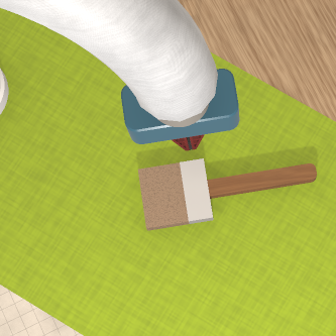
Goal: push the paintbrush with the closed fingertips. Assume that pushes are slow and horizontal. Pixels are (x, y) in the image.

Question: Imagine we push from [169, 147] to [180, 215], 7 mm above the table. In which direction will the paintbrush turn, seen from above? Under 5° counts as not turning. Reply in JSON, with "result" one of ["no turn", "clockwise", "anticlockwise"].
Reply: {"result": "anticlockwise"}

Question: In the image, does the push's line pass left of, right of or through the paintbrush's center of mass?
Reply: Left of it

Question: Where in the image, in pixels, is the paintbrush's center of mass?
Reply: [205, 189]

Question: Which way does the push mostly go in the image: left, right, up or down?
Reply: down
